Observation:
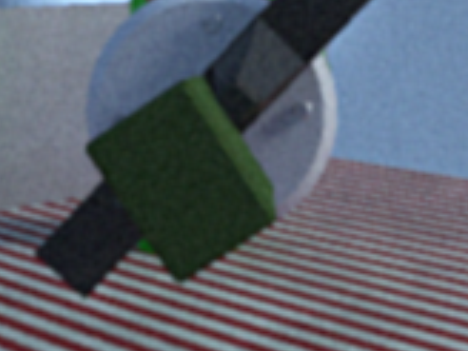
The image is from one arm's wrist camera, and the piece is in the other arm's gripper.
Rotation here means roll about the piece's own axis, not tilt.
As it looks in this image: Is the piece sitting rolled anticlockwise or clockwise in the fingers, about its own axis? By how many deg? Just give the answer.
13 degrees clockwise
